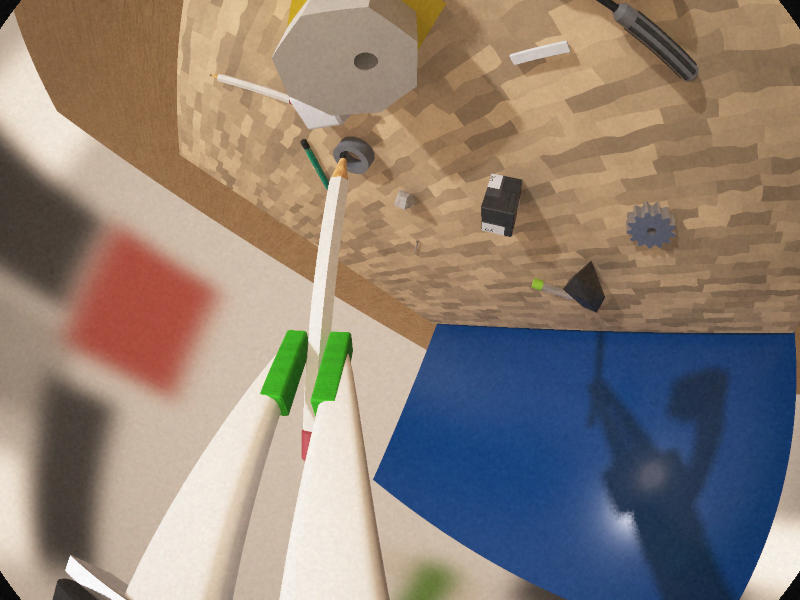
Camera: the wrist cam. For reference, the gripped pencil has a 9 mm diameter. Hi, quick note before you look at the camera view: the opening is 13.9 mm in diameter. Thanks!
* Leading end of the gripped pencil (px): (344, 152)
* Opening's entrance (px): (366, 61)
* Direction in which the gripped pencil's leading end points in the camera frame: [0.06, -0.98, 0.17]
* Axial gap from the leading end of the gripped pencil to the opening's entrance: 70.8 mm
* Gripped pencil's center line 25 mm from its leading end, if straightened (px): (338, 201)

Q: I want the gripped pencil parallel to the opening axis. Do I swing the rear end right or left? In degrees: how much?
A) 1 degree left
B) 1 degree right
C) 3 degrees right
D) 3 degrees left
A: C

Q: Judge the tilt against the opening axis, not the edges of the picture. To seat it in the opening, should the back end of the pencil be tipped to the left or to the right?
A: right
